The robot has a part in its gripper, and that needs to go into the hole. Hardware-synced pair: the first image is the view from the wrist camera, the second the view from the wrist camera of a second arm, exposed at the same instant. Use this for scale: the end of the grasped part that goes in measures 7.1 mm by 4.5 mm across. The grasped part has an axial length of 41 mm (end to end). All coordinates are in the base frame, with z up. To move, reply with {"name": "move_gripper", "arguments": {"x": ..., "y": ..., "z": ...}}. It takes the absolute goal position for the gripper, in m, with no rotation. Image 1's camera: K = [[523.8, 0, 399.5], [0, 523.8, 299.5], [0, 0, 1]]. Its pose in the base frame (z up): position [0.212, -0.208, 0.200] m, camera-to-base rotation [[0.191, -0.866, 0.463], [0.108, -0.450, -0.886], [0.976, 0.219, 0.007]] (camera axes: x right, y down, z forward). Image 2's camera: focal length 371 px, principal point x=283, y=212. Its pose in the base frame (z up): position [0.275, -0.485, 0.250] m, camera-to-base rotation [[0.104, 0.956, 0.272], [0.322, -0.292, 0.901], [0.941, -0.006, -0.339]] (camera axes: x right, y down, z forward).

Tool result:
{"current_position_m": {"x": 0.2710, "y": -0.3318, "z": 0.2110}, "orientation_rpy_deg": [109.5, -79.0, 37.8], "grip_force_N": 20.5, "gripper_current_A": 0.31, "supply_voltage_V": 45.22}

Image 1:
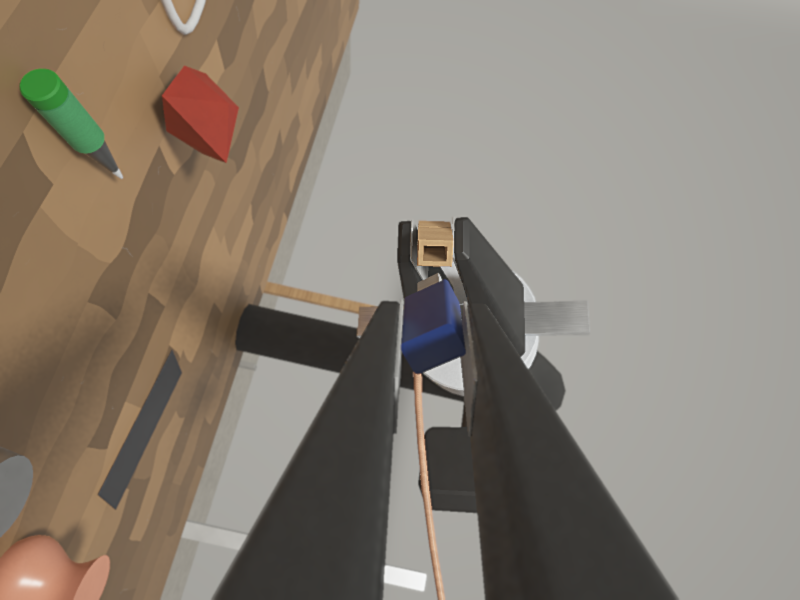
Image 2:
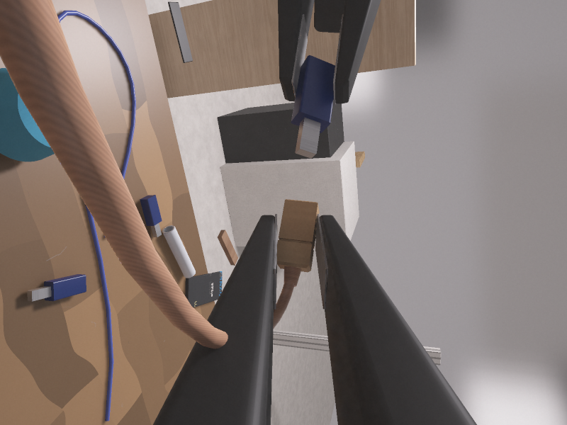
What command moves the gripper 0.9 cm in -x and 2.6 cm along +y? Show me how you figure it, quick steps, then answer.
Now at {"x": 0.2710, "y": -0.3318, "z": 0.2110}
Move by {"x": -0.0090, "y": 0.0260, "z": 0.0000}
x: 0.2710 - 0.0090 = 0.2620
y: -0.3318 + 0.0260 = -0.3058
z: 0.2110 + 0.0000 = 0.2110
Final answer: {"name": "move_gripper", "arguments": {"x": 0.2620, "y": -0.3058, "z": 0.2110}}
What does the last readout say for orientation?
[109.5, -79.0, 37.8]
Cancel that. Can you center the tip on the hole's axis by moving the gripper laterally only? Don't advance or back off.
{"name": "move_gripper", "arguments": {"x": 0.2727, "y": -0.3296, "z": 0.2120}}
